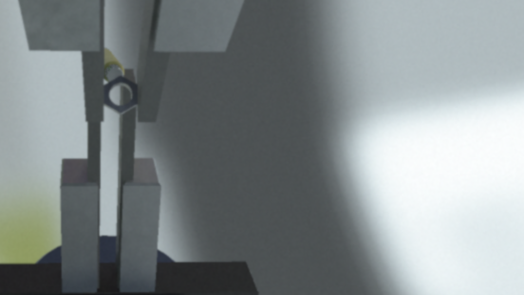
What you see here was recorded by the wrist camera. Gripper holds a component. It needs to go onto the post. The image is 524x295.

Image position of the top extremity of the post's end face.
(115, 67)
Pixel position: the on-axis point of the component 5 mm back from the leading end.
(120, 94)
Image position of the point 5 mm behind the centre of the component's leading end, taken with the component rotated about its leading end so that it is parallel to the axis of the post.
(121, 98)
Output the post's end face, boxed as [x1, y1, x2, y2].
[106, 67, 123, 84]
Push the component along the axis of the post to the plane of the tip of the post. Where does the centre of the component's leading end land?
(115, 85)
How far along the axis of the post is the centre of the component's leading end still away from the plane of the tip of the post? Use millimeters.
Hard to tell when looking along the axis: about 13 to 33 mm. A side view would settle it.
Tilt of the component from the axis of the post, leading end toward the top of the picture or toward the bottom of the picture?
Down
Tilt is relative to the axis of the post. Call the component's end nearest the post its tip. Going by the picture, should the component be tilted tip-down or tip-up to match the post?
tip-up
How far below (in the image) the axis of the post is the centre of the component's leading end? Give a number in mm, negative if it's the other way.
4
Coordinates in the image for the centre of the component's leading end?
(120, 96)
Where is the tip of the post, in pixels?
(115, 75)
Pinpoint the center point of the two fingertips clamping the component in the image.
(120, 98)
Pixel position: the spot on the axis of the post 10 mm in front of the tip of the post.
(117, 78)
